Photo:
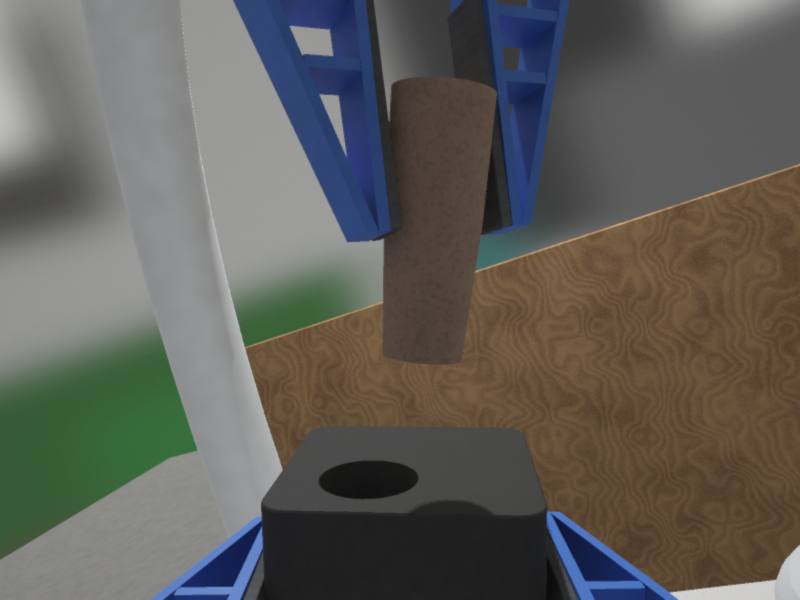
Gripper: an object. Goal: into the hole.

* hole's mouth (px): (368, 478)
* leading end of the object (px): (421, 356)
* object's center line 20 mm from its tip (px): (434, 209)
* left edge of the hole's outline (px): (318, 479)
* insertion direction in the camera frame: [0.01, 0.99, 0.12]
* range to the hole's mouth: 9.4 cm
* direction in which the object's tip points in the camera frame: [-0.08, 0.99, 0.08]
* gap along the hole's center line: 17.1 mm
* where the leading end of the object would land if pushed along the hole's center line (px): (423, 477)
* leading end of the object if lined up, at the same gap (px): (366, 357)
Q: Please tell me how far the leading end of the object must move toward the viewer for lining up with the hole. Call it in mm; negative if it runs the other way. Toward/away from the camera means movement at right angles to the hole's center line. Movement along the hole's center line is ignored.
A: -0.2
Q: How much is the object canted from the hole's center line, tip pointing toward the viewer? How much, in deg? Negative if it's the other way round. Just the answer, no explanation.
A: 2
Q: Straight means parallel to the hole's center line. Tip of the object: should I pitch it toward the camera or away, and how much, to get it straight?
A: Away, 2°
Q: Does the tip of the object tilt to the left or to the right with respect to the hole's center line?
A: left
